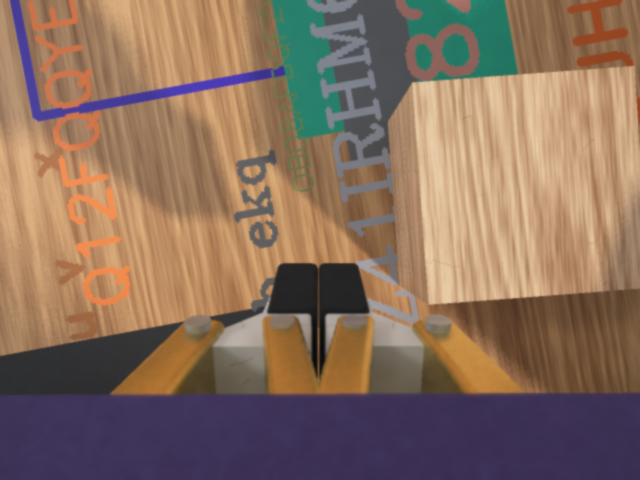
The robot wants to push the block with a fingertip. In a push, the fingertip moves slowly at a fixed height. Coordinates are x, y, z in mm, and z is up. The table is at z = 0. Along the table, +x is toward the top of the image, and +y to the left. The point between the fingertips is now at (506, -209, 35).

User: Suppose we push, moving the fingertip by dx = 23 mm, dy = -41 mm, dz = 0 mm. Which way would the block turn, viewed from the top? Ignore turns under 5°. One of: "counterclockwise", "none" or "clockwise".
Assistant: none

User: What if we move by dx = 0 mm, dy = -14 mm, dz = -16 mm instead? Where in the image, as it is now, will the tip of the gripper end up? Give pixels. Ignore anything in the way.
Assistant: (365, 297)

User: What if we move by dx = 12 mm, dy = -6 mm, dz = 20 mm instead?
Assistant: (345, 263)
